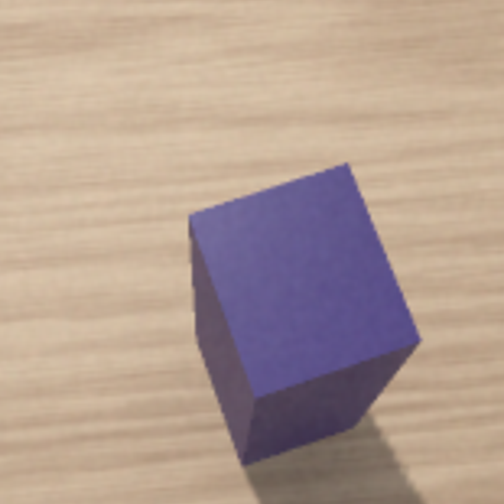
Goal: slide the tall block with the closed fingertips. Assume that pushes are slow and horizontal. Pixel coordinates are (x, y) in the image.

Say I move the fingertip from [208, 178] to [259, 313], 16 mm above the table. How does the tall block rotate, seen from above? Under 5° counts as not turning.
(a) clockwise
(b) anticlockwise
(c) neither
c
